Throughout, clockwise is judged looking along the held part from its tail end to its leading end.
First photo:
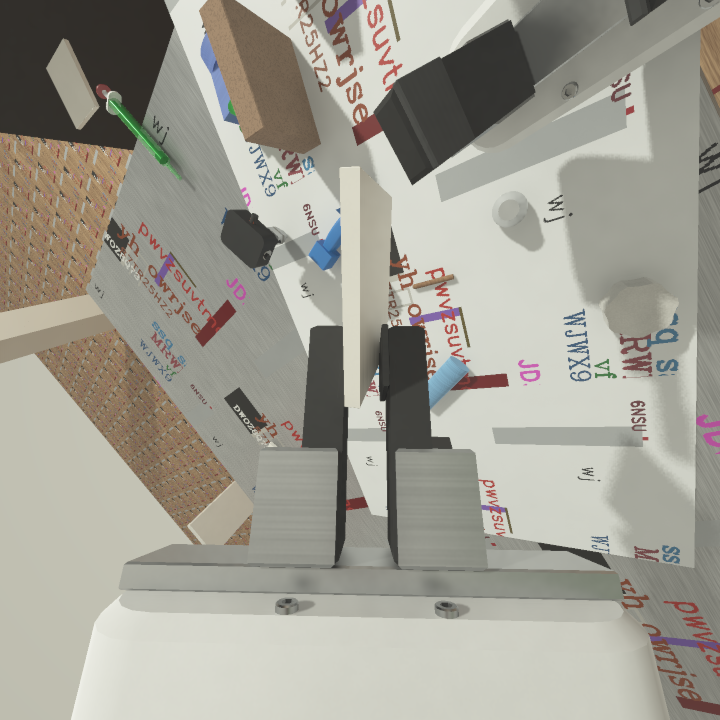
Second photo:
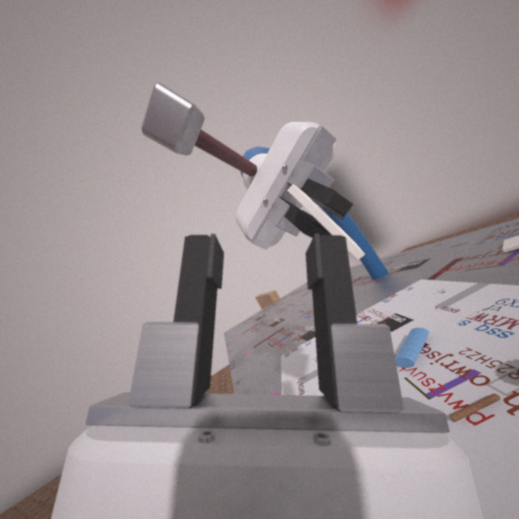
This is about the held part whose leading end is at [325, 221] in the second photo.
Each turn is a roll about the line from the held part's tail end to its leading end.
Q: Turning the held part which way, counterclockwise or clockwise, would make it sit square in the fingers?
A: Clockwise

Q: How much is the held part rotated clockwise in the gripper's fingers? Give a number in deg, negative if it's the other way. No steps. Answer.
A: -12
